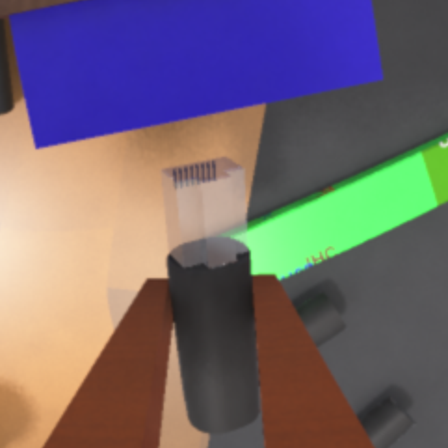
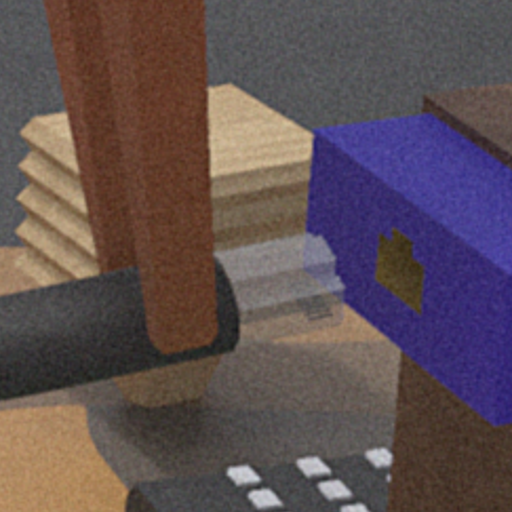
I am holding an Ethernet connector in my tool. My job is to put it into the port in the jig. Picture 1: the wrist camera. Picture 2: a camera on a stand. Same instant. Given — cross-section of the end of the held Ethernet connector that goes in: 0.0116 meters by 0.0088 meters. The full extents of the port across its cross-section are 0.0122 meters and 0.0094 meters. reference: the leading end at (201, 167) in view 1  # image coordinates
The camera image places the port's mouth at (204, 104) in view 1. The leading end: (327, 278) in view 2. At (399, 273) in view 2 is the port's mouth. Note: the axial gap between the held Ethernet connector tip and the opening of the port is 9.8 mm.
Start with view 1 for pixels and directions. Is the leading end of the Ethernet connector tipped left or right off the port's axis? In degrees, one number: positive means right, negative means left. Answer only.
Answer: 6.9
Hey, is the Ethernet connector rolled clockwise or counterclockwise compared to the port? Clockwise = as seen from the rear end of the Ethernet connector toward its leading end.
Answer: Clockwise
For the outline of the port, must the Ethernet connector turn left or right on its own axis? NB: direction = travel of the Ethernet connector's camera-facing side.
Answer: Left
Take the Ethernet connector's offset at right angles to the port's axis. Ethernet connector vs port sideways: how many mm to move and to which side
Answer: 2.2 mm, right
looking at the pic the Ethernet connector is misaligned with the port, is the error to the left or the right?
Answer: to the left
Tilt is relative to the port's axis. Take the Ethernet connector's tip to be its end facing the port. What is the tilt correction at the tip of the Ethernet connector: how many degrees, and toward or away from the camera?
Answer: 6.9° away from the camera
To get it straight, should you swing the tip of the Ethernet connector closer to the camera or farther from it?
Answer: farther
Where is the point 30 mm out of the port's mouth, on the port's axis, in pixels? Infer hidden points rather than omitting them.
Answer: (239, 281)
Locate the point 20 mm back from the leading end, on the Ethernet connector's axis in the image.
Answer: (210, 278)
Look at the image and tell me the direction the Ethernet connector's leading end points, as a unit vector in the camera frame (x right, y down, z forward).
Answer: [-0.02, -0.97, -0.24]
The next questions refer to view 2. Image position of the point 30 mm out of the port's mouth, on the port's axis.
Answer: (199, 302)
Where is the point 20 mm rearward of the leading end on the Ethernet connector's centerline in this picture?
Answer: (186, 308)
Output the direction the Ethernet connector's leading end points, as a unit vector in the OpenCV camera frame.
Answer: [0.96, -0.18, 0.20]
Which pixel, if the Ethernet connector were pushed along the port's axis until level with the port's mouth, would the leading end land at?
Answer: (391, 268)
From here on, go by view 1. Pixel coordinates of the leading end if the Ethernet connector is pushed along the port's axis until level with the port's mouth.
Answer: (190, 107)
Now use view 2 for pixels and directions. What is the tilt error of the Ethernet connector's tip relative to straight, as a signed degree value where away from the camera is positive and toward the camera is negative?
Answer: -9.0°
